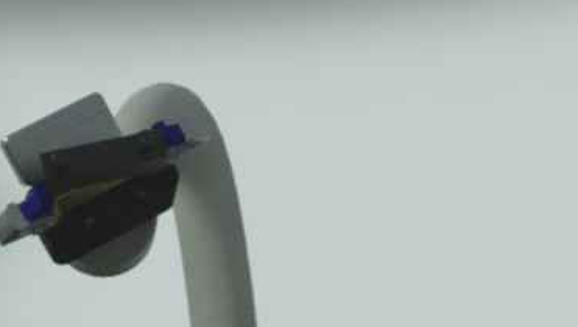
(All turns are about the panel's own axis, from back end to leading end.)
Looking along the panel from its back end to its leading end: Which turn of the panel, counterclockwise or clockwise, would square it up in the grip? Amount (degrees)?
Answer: clockwise, 16 degrees
